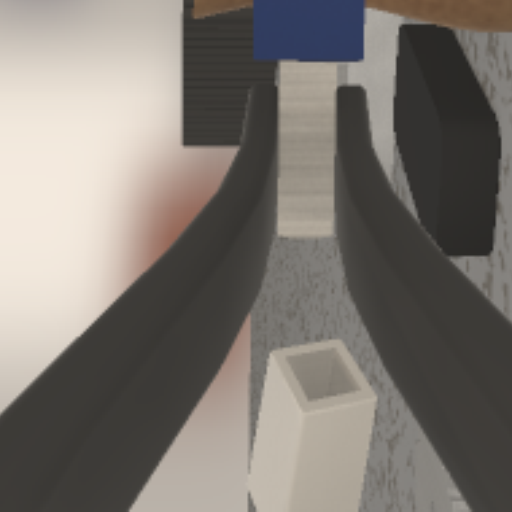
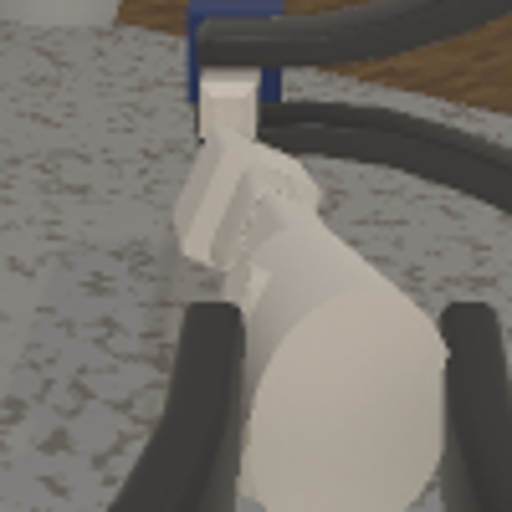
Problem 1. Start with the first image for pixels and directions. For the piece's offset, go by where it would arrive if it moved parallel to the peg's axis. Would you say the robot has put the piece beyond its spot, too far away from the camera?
No

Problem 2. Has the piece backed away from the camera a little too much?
No

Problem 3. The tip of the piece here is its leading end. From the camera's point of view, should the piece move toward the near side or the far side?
Toward the far side.

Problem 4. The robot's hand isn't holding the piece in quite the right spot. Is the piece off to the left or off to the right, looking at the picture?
It's off to the right.

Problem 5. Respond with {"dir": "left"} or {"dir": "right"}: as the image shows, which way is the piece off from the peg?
{"dir": "right"}

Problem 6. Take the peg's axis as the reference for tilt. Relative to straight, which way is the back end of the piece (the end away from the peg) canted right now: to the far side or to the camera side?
Camera side

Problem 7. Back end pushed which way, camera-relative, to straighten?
Away from the camera.

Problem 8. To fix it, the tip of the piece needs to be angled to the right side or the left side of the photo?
It needs to be angled to the left side.

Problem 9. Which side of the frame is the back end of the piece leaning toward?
Left

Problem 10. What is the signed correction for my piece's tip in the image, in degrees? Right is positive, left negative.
-9°
